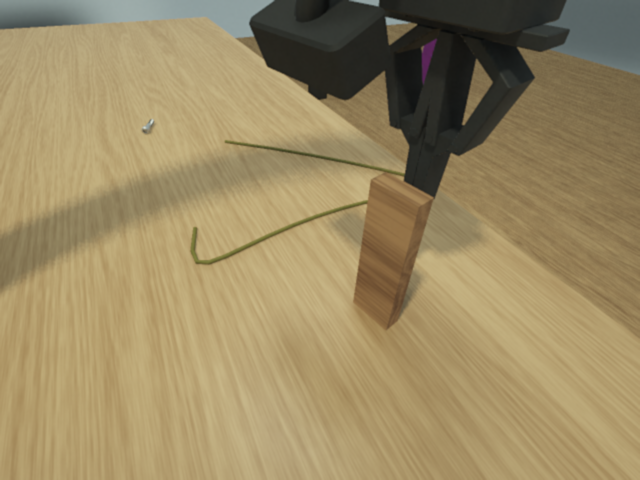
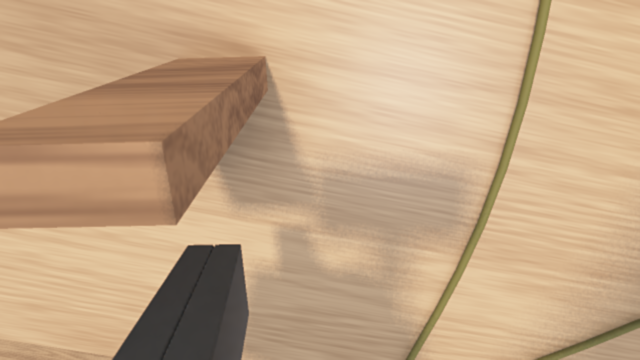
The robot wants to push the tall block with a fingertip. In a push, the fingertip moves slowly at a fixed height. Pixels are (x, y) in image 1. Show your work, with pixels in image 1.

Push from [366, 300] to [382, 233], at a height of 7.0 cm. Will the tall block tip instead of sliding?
Center of mass: [386, 259]
The push is 7.0 cm up, and the edge of the base is 0.7 cm past the center of mass.
Tipping takes table friction over about 0.1, and most tables have more.
Answer: Yes
